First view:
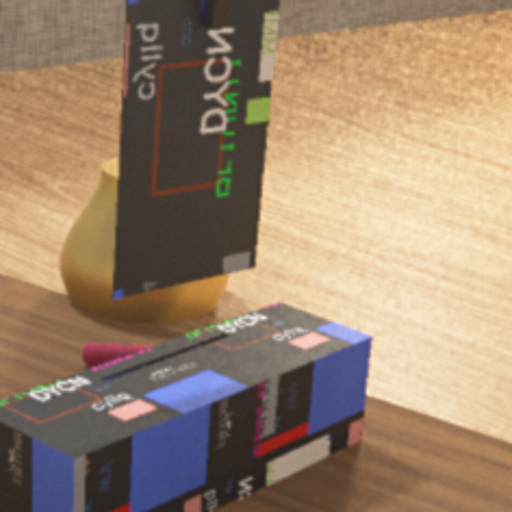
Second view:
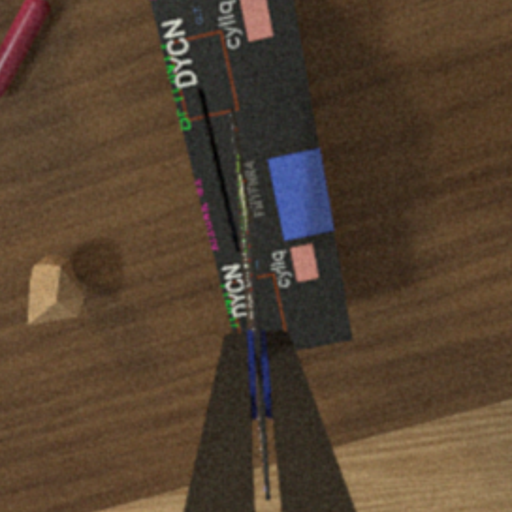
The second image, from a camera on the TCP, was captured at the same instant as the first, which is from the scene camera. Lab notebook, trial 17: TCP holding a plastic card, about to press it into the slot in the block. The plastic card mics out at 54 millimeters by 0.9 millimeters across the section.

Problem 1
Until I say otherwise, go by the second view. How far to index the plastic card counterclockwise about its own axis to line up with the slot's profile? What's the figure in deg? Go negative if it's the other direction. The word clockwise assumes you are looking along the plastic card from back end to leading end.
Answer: 8.2
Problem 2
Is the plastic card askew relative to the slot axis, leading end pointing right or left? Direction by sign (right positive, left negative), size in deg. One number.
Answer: -1.1
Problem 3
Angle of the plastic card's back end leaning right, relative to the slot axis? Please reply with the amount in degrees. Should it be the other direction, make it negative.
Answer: 1.1
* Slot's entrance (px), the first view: (168, 356)
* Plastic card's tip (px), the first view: (186, 282)
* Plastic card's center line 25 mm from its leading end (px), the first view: (192, 202)
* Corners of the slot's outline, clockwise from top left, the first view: (103, 378), (224, 334), (227, 335), (107, 379)
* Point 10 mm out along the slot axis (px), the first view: (169, 325)
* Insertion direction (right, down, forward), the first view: [-0.08, 0.90, 0.42]
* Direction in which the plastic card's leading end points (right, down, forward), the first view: [-0.10, 0.90, 0.43]
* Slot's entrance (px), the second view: (220, 174)
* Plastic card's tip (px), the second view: (238, 197)
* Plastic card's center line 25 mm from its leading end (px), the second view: (242, 231)
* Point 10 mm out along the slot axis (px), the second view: (220, 185)
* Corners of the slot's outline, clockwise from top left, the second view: (198, 92), (203, 91), (240, 249), (235, 250)
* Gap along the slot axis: 25.4 mm
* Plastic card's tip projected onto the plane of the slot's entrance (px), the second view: (236, 169)
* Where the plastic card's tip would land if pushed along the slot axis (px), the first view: (182, 360)
